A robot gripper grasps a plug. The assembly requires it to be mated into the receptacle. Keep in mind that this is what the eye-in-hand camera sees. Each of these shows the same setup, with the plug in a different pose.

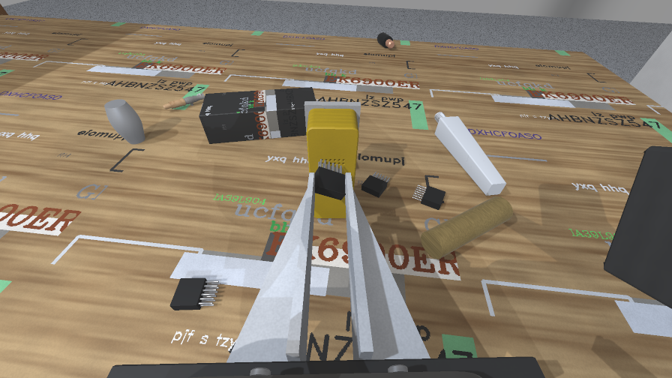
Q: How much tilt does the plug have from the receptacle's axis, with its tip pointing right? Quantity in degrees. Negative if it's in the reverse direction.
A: 0
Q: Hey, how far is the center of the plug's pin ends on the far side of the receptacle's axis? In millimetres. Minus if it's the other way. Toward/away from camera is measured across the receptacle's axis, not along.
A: -0.3
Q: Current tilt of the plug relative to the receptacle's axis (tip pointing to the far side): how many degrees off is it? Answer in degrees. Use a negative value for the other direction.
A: -6
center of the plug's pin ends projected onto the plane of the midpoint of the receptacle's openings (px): (330, 161)
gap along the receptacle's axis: 2.4 mm

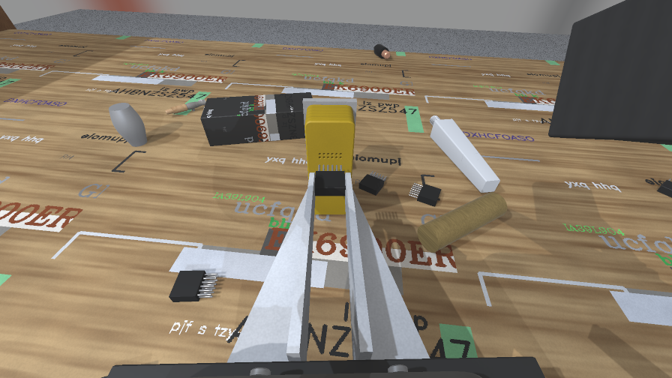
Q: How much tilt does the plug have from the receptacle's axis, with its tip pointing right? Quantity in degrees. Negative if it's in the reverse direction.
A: 0
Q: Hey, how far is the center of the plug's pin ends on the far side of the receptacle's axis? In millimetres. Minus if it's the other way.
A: +1.5
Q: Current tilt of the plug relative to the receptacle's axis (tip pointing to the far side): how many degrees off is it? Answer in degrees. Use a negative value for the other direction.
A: +1
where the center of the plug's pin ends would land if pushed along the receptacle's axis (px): (330, 157)
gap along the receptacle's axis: 9.3 mm

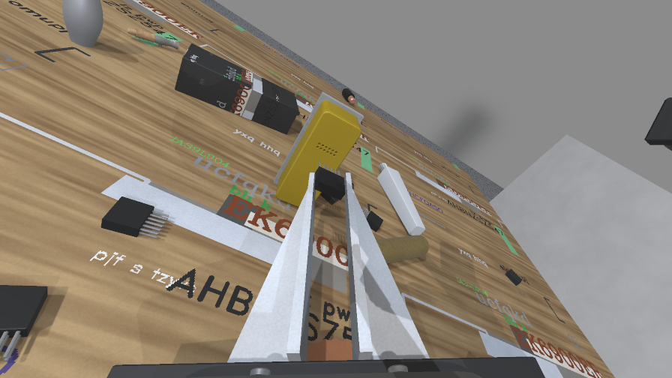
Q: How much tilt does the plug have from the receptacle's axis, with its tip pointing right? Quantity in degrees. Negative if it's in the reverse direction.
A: 0
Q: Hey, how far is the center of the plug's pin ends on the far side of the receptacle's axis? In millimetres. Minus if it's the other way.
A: 0.0
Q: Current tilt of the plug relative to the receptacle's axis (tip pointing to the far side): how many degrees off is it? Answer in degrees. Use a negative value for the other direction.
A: 0
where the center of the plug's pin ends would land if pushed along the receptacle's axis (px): (326, 149)
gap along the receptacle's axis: 23.5 mm

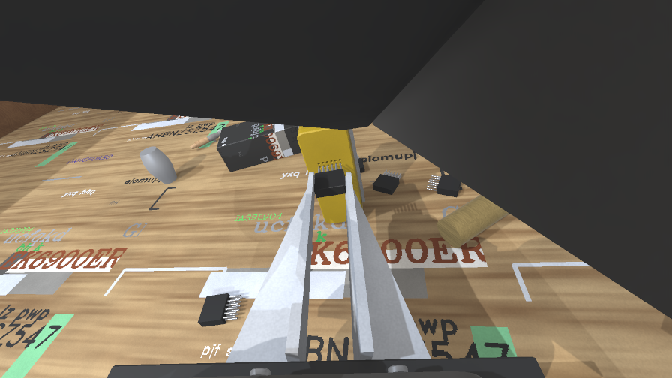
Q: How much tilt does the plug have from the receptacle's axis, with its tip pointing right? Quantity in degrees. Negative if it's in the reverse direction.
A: 0
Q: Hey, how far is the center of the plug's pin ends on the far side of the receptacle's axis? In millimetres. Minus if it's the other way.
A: -0.1
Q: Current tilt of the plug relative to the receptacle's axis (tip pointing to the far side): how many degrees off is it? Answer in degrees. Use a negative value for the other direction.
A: 0
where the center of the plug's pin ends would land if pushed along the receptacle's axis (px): (330, 163)
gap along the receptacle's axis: 3.6 mm

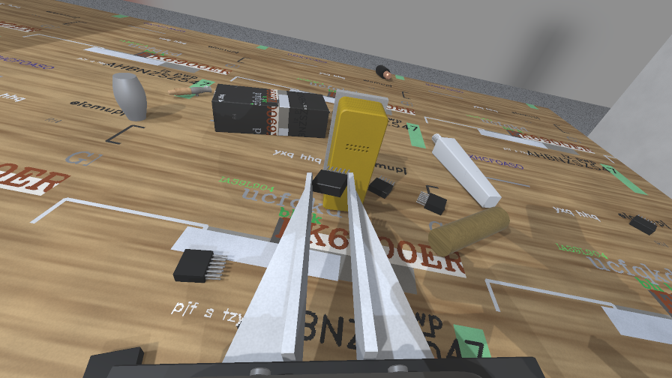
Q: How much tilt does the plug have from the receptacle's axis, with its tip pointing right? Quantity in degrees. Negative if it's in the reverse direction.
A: +19
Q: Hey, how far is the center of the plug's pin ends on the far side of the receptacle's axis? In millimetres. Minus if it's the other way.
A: +5.6
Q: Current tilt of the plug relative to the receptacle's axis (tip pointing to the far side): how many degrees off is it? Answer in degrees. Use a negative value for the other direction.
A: +7
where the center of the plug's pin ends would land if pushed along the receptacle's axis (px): (338, 158)
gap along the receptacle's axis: 13.1 mm

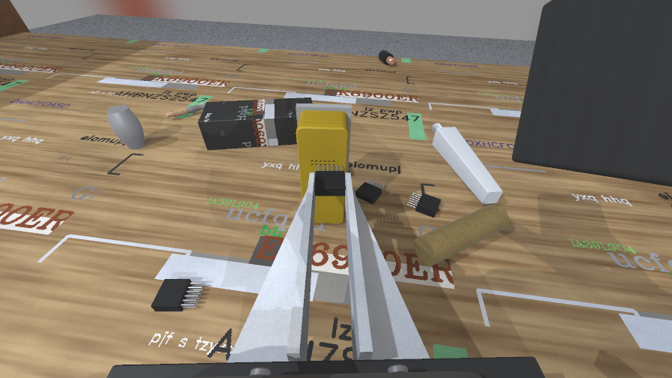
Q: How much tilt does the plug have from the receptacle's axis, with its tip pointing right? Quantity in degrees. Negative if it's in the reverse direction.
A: -2
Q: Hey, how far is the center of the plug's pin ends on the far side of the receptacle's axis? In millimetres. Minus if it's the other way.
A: +1.5
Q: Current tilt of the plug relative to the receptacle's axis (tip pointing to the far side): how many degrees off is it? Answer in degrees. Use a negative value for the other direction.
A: 0
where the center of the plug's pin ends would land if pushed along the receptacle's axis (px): (330, 165)
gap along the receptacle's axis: 1.4 mm

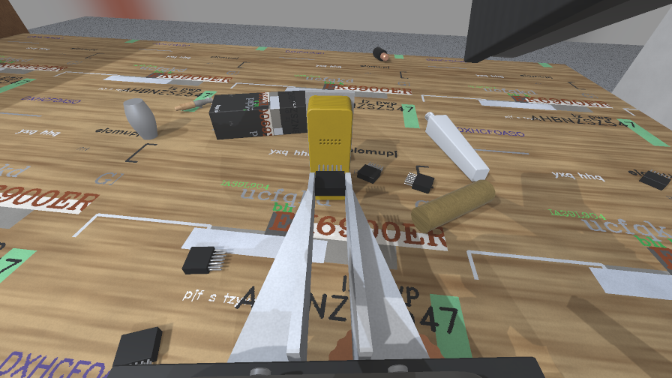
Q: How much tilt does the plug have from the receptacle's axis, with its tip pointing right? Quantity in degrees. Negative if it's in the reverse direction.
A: 0
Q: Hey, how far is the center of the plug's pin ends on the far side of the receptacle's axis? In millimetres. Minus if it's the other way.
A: 0.0
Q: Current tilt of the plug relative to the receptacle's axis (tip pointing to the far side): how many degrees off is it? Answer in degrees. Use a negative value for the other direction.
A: 0
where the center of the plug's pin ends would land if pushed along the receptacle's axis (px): (330, 142)
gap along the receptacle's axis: 27.9 mm

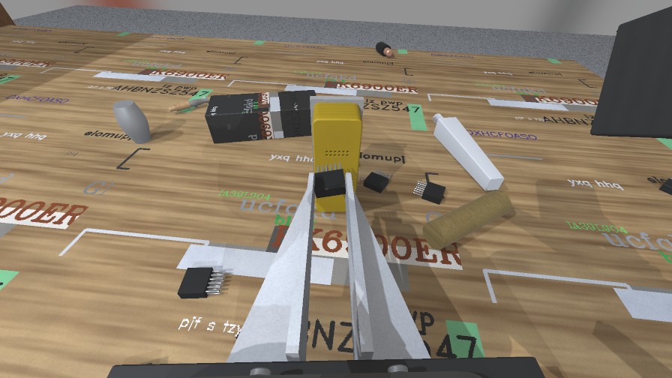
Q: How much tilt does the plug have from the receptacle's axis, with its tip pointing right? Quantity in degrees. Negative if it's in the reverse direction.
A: -1
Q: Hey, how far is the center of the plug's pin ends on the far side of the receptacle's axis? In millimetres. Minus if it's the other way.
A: +1.5
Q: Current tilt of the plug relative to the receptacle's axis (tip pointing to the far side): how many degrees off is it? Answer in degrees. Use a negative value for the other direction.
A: -1
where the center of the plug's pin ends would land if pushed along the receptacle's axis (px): (329, 155)
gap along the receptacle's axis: 10.6 mm
